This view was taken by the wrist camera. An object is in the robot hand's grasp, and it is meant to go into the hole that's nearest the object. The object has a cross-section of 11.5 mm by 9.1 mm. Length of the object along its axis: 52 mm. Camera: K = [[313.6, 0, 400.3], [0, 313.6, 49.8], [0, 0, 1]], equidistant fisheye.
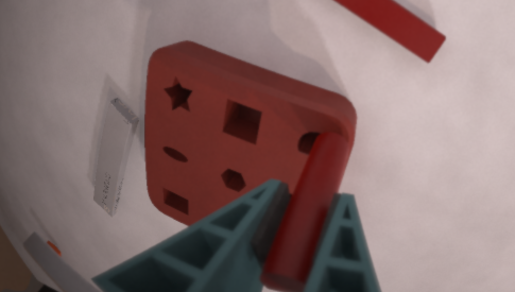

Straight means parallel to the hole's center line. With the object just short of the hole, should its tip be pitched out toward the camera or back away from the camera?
Back away from the camera
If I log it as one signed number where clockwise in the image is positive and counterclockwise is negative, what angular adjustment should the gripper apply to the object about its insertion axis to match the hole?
14°
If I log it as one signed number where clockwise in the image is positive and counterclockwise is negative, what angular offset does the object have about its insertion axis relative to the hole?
-14°
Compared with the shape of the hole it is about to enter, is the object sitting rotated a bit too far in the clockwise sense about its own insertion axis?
No
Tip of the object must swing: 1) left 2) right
1
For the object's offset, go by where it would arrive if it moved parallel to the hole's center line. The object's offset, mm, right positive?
5.5 mm
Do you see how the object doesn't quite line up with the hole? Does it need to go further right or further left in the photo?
It needs to go further left.
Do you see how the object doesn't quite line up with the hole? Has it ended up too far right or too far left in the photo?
It's ended up too far right.
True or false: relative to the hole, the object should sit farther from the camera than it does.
True
